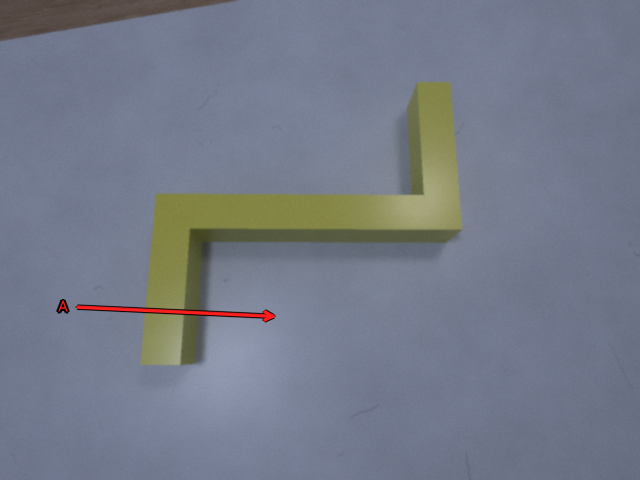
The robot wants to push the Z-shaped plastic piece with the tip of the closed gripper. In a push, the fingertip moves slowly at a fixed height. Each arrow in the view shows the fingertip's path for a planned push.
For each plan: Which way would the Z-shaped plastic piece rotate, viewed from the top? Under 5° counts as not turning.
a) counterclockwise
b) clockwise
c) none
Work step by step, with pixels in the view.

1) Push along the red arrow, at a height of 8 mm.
Center of mass: (308, 219)
Path: (77, 307) to (272, 316)
Looking along the push, its line passes 56 mm right of the center of mass.
Pushing on the right turns it counterclockwise.
Answer: a
